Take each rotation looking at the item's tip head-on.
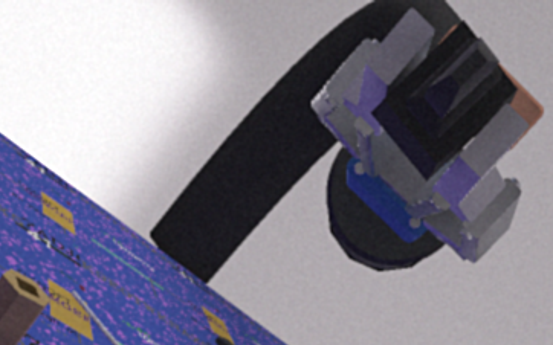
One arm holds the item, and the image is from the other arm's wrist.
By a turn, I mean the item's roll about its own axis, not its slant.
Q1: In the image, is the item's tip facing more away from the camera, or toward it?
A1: toward
